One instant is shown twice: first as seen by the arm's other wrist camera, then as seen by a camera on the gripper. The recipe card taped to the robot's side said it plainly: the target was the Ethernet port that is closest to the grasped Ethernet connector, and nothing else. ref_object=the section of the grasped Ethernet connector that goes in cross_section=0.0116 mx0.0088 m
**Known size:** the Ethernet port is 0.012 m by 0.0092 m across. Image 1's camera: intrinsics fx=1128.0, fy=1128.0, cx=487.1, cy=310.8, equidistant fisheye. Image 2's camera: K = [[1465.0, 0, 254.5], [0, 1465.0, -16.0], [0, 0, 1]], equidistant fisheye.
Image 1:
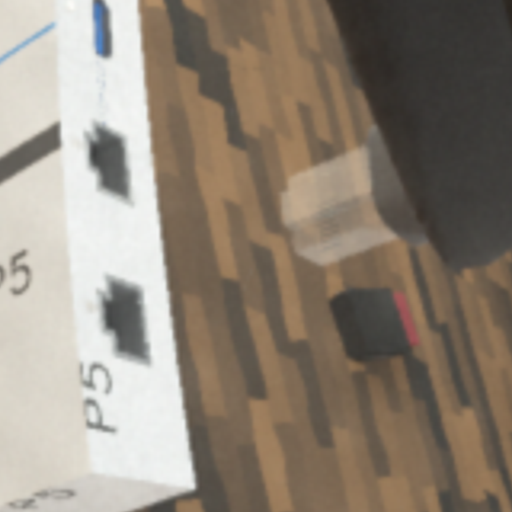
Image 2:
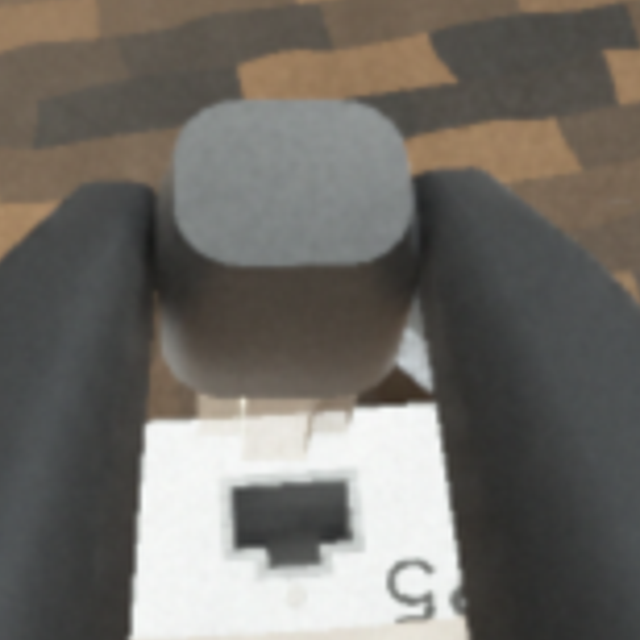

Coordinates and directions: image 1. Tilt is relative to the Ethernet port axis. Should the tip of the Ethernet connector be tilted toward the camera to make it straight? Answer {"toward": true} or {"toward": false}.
{"toward": true}
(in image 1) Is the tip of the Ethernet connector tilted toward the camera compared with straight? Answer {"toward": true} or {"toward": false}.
{"toward": false}
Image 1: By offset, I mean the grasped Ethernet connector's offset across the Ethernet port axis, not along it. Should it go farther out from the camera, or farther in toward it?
Farther out from the camera, 2 mm.
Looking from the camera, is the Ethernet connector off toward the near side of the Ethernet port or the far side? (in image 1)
Near side
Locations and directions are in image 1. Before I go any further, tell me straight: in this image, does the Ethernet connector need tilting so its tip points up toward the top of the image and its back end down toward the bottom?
No
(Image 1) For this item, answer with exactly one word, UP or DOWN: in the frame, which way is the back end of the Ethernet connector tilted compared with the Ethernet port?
DOWN
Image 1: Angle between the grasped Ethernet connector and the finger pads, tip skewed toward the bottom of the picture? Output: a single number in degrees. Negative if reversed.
-4
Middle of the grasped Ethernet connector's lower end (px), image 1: [303, 222]
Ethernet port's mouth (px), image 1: [128, 320]
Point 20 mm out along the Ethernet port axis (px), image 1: [225, 275]
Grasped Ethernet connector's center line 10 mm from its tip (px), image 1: [362, 199]
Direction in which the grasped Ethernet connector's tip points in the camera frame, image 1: [-0.88, 0.29, 0.37]
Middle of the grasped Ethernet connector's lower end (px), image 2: [272, 397]
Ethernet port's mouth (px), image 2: [291, 514]
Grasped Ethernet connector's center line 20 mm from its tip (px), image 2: [282, 279]
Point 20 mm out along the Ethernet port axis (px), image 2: [287, 441]
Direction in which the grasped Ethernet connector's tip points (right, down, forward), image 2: [-0.03, 0.63, 0.78]
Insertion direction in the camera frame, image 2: [0.04, 0.64, 0.77]
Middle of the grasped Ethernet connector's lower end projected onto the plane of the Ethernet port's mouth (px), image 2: [281, 541]
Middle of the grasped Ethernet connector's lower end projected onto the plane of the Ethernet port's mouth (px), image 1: [115, 309]
